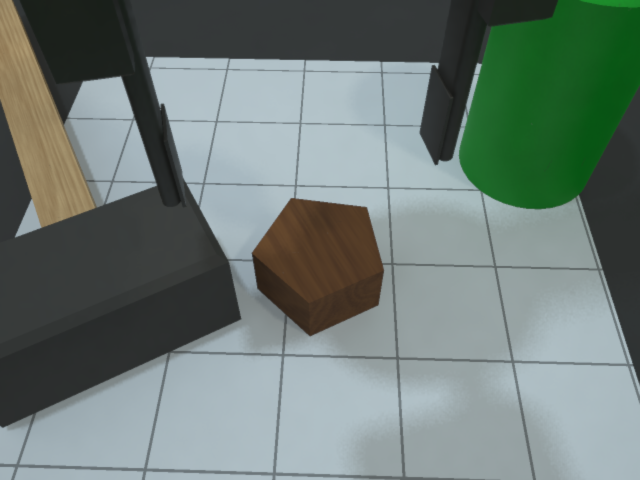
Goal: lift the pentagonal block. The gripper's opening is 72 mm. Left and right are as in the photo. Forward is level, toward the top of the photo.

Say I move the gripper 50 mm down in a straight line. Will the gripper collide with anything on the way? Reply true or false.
true
